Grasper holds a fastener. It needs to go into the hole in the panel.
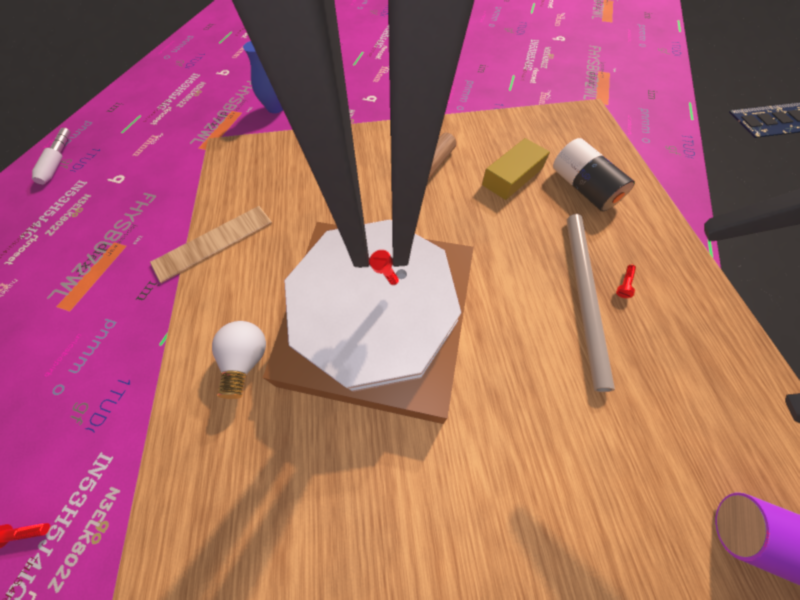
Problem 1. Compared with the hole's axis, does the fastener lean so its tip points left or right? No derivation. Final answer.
right

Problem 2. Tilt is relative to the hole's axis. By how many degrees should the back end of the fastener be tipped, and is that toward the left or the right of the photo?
12°, toward the right.

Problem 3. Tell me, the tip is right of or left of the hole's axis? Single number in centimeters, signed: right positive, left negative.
-0.39

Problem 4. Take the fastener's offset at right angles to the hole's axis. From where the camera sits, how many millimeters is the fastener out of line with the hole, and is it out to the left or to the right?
3.9 mm, to the left

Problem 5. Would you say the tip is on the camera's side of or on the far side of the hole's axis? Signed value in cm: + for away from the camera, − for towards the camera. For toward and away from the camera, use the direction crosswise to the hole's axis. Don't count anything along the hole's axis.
-0.66

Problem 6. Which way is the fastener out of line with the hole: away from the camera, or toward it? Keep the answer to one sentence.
It is out of line toward the camera.
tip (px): (394, 281)
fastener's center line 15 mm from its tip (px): (384, 267)
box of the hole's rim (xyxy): [395, 269, 407, 279]
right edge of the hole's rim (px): (407, 273)
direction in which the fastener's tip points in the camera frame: [0.24, 0.34, 0.91]
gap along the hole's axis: 0.74 cm
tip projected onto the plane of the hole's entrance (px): (395, 287)
